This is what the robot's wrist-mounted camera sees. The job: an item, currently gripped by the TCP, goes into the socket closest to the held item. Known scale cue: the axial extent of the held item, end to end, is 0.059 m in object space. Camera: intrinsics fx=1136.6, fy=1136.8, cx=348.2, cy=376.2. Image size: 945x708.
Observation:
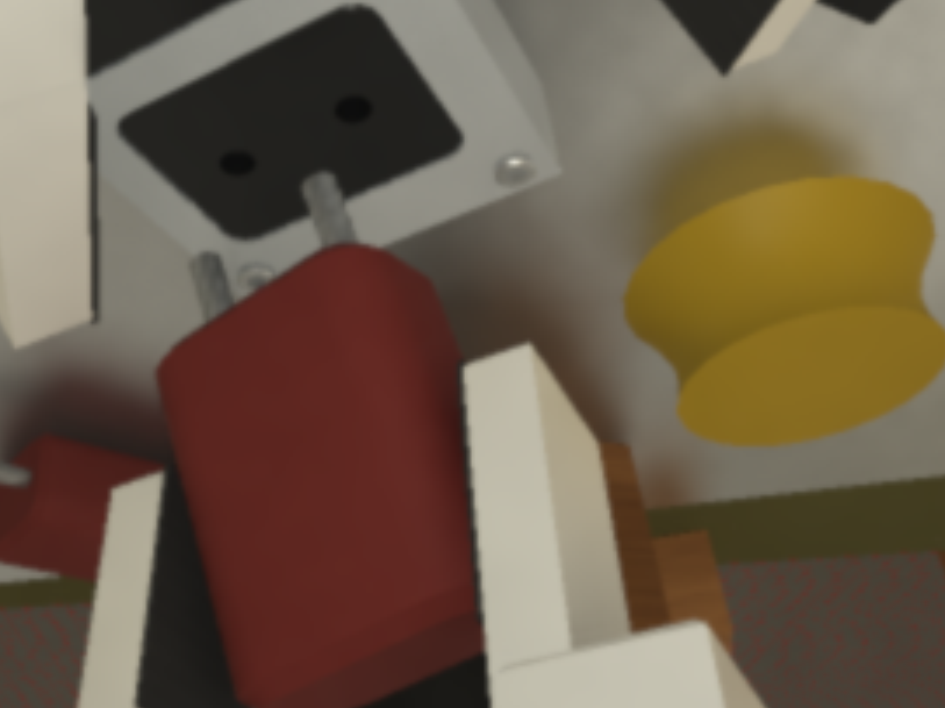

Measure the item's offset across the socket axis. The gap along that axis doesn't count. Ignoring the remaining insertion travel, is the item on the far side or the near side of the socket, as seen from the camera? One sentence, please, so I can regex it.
It is on the near side.

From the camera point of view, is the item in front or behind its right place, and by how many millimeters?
In front, 4 mm

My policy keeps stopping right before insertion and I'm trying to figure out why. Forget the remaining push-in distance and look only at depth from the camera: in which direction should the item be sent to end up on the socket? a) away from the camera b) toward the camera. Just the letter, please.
a

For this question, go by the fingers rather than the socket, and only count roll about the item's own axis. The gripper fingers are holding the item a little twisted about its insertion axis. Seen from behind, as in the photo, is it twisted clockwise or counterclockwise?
Counterclockwise

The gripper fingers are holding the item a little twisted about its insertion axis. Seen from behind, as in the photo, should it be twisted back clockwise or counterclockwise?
Clockwise

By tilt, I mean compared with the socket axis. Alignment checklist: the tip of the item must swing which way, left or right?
right

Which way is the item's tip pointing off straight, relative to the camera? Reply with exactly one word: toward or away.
toward

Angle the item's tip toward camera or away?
away

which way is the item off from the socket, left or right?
left

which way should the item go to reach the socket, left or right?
right

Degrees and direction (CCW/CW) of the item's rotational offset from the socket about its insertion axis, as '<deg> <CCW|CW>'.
5.4 CCW

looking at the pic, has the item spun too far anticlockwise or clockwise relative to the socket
anticlockwise

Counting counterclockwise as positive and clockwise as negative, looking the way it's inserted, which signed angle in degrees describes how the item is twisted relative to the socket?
5.4°
